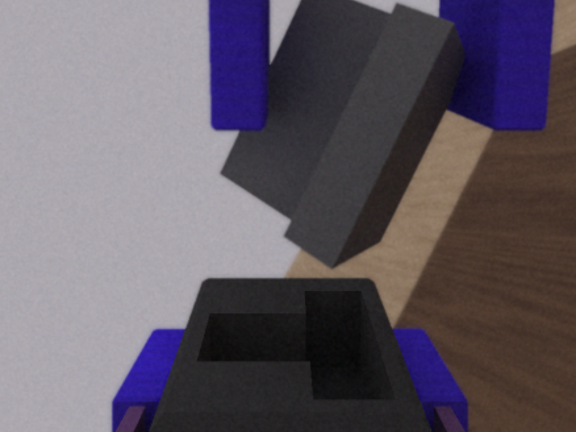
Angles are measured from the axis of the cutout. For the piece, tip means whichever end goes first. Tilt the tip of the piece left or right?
Right
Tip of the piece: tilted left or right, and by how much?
Left by 25°
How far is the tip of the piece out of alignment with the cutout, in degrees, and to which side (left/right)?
25 degrees, left
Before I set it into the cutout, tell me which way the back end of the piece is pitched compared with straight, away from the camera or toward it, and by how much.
Away from the camera by 3°
